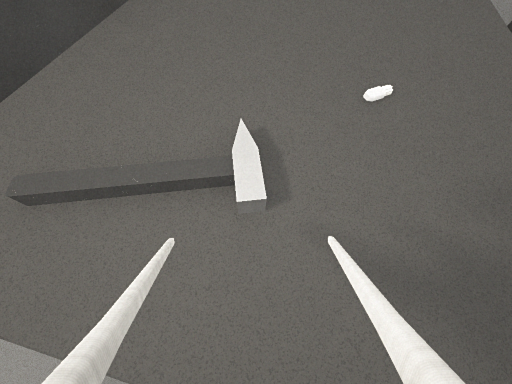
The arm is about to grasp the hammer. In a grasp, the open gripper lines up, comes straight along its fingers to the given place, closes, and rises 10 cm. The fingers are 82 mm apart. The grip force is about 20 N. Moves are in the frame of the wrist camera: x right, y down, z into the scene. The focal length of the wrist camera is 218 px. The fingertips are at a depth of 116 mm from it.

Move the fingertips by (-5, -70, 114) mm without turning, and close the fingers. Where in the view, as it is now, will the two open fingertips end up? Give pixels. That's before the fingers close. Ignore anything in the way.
(210, 150) and (288, 149)

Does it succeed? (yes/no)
yes
